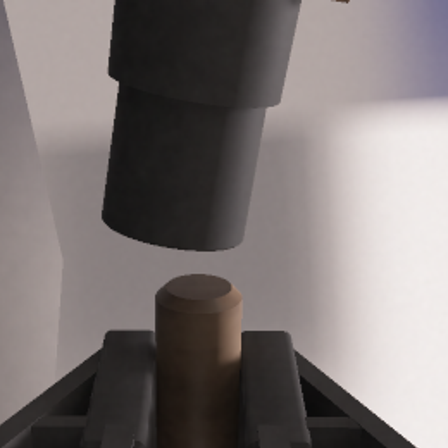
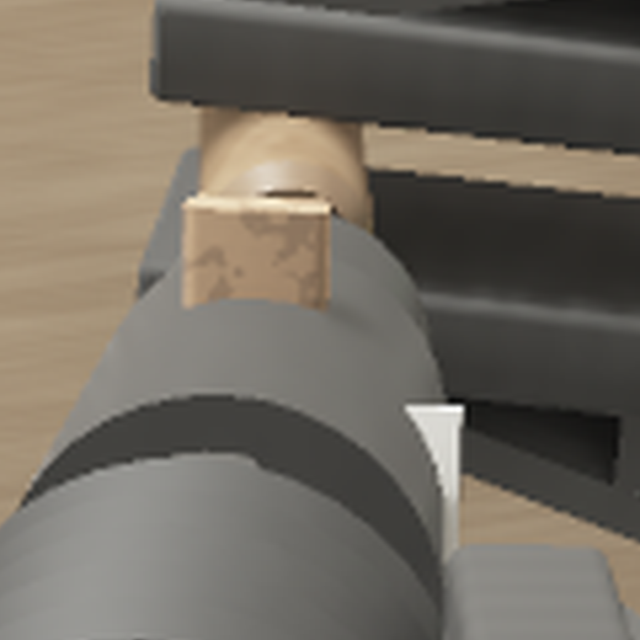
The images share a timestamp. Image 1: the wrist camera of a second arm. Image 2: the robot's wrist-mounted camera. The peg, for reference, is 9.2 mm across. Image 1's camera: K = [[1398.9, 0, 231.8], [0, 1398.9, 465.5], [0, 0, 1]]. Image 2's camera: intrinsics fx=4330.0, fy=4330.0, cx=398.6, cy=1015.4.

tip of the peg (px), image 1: [198, 286]
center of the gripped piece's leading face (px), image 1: [172, 229]
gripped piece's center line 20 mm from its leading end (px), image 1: [203, 30]
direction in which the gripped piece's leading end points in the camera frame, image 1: [-0.17, 0.90, 0.41]
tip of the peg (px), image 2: [287, 251]
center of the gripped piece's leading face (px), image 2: [288, 346]
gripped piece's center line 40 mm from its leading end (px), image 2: [231, 568]
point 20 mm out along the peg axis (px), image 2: [296, 402]
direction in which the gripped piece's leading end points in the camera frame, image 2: [0.04, -0.38, 0.92]
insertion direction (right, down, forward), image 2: [-0.04, -0.52, 0.85]
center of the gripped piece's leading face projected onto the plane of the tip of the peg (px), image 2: [286, 300]
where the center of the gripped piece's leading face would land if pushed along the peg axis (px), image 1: [172, 286]

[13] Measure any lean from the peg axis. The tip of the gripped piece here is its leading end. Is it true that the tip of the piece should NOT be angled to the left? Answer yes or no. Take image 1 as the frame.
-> yes

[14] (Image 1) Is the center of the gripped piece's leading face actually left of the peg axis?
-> yes

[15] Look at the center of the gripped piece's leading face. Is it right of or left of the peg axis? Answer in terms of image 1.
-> left

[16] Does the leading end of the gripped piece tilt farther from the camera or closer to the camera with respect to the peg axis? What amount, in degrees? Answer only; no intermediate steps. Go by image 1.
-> closer, 5 degrees

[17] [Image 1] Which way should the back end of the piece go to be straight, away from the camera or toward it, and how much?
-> Toward the camera, 5 degrees.
